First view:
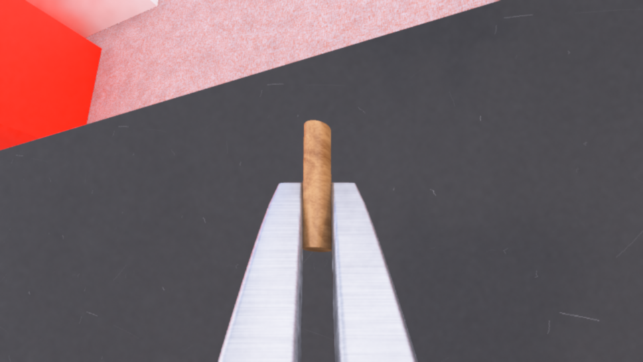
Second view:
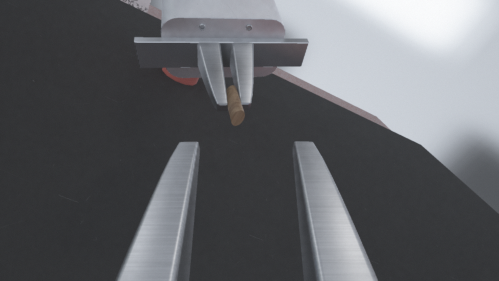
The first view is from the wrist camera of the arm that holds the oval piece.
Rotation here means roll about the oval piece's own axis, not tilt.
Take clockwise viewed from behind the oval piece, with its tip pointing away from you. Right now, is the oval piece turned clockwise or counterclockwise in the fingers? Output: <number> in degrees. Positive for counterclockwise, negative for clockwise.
25
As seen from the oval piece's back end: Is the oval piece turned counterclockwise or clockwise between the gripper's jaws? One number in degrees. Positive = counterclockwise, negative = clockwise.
25
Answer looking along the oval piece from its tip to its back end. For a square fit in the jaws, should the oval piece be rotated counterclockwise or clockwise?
counterclockwise
